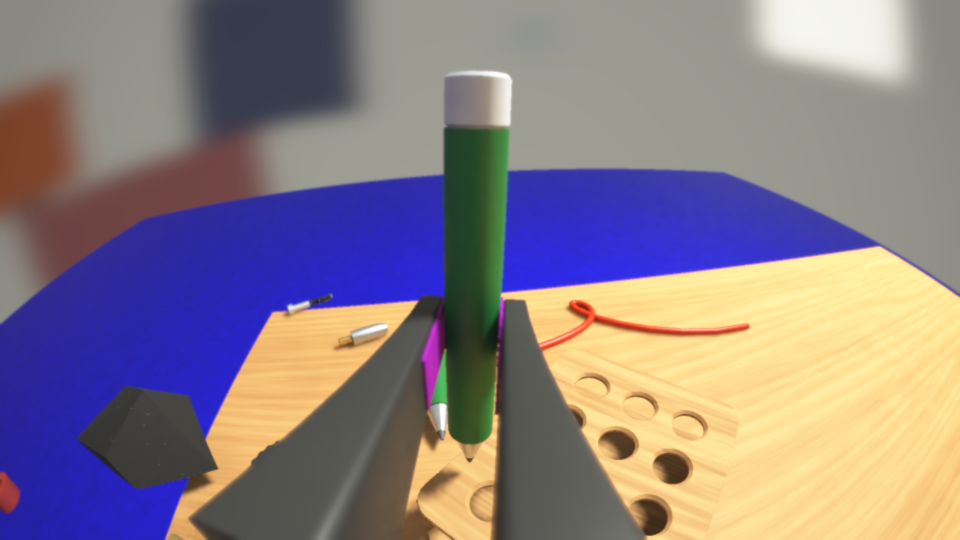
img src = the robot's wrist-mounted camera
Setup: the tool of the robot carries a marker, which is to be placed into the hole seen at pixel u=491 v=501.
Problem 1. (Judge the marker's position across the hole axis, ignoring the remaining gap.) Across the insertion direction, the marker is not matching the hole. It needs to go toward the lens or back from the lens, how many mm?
Toward the lens, 16 mm.

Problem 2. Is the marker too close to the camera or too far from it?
Too far

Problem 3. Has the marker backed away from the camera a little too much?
Yes

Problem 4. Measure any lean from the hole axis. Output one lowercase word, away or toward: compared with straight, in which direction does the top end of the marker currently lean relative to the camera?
away

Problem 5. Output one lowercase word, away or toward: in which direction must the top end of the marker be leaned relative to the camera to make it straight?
toward

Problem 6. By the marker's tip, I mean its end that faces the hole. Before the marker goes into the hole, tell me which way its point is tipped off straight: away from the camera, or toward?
Toward

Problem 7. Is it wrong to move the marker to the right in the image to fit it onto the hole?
No

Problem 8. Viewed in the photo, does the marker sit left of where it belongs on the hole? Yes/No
Yes

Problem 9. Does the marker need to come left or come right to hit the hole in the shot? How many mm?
Right, 8 mm

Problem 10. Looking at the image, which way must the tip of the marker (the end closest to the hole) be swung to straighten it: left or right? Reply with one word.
right
